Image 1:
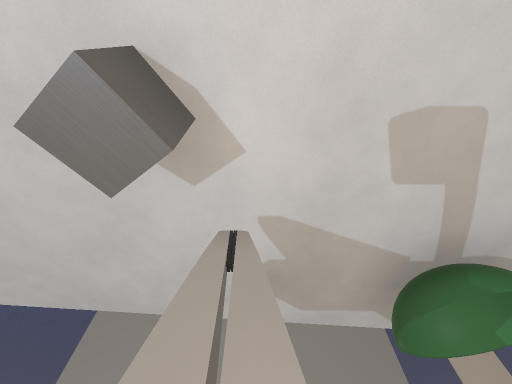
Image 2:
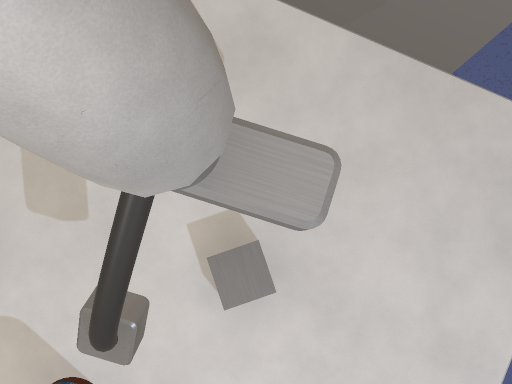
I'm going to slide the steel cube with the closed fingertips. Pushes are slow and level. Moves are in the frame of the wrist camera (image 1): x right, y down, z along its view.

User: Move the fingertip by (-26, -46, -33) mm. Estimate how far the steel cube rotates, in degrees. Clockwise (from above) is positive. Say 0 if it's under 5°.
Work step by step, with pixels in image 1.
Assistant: The push goes from (234, 234) to (163, 136).
In image 1, it goes mostly up.
The center of mass is at (122, 121). Projected to the push's height, it's at (108, 130).
The push's line passes right of the center of mass.
Pushing up, right of the center of mass, turns it counterclockwise.
Answer: -20

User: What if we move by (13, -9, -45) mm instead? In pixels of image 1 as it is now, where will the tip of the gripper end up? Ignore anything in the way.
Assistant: (258, 232)
